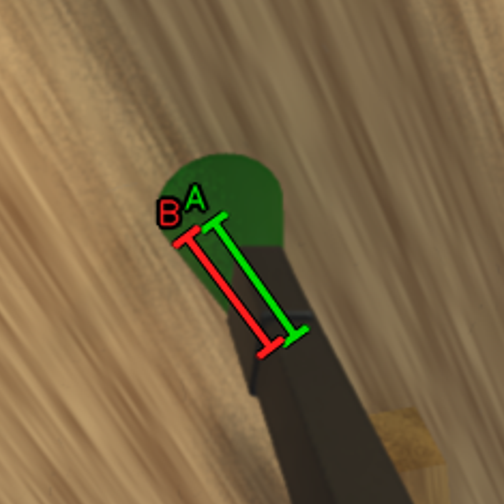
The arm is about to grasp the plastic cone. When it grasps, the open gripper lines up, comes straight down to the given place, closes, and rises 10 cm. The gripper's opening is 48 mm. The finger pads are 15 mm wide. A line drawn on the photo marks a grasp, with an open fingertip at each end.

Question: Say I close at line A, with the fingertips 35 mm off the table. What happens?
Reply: It's held firmly, and lifts cleanly.
